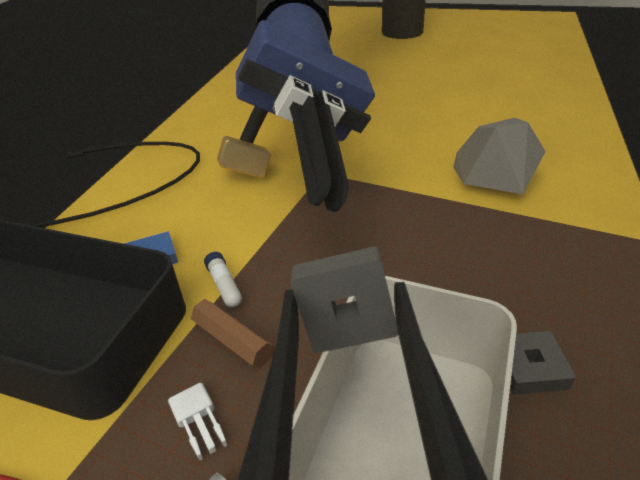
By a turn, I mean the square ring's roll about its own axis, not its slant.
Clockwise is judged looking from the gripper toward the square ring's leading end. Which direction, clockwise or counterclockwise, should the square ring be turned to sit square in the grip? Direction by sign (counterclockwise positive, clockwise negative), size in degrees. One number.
-10
